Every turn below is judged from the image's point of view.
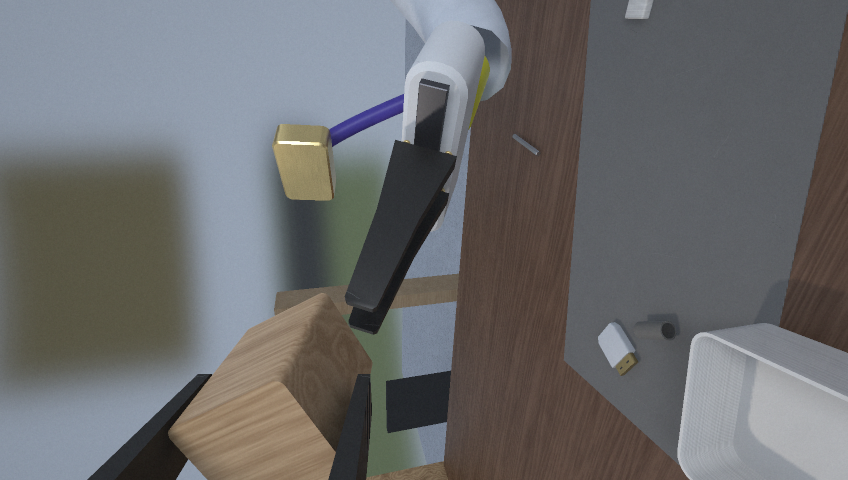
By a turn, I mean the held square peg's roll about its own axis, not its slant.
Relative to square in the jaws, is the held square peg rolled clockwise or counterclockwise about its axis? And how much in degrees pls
28° counterclockwise
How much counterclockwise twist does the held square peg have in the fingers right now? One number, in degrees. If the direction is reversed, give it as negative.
28
